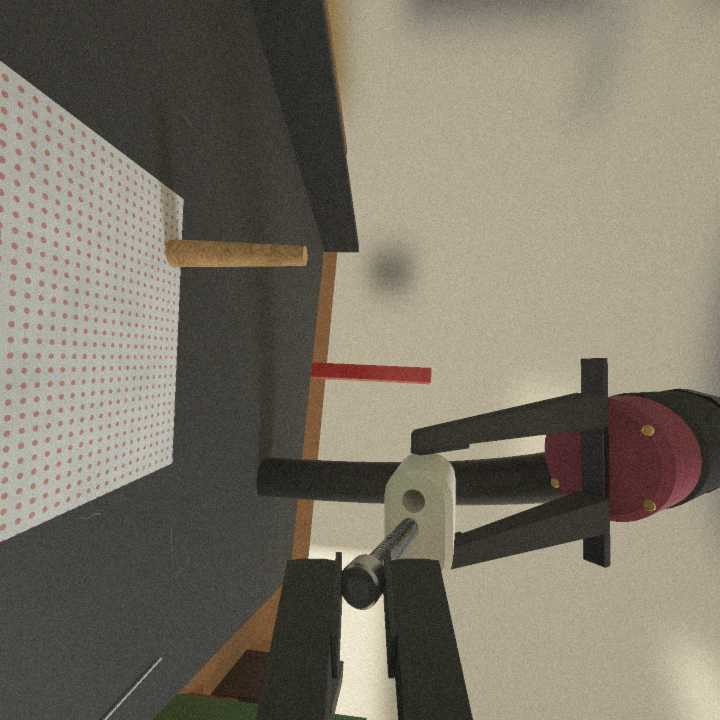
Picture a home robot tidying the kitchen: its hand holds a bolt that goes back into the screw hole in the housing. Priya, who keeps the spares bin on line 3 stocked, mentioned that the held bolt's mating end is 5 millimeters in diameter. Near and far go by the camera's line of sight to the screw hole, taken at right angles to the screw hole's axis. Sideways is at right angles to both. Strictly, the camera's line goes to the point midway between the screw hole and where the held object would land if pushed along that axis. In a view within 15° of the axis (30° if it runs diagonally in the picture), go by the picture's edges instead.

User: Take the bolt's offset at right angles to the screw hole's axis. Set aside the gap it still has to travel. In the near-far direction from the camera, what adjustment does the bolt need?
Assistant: Move it nearer the camera.

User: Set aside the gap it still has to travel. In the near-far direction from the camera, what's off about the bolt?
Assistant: It's too far from the camera.

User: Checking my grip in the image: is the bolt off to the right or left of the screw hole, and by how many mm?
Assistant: Right, 1.6 mm

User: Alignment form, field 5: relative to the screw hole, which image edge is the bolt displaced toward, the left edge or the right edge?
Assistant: Right edge

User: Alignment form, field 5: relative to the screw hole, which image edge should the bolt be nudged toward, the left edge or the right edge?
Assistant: Left edge

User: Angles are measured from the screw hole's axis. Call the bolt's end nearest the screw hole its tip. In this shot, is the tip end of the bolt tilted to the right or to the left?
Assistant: It's tilted to the right.
